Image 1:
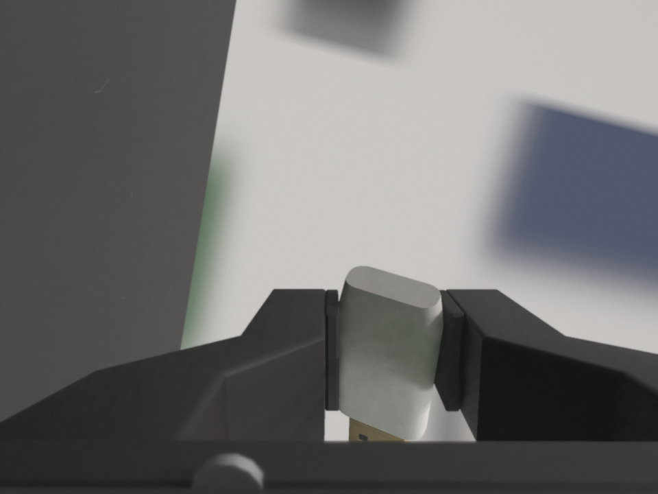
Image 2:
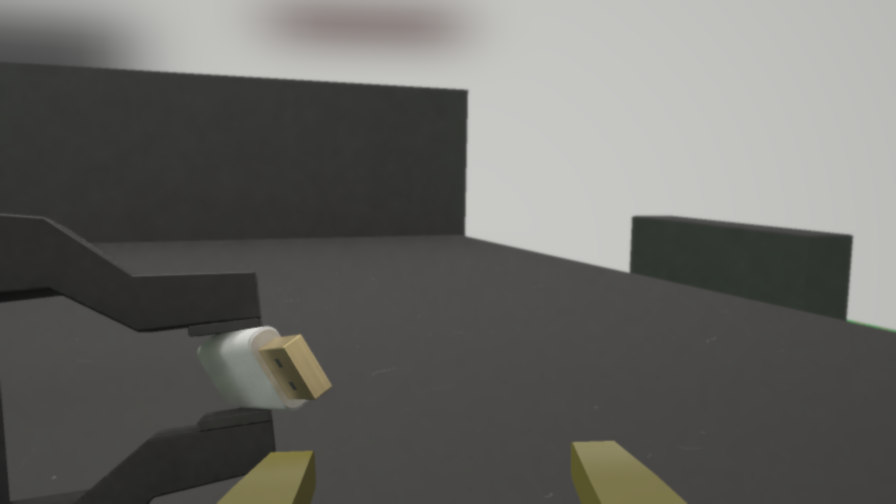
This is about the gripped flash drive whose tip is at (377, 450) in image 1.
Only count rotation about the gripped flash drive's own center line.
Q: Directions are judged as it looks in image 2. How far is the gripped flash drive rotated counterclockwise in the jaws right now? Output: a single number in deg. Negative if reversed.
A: 26
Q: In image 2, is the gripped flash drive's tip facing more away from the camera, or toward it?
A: Toward
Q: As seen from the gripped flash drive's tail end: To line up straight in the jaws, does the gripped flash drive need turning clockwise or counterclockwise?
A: Counterclockwise
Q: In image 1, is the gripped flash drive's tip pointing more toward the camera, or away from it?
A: Away
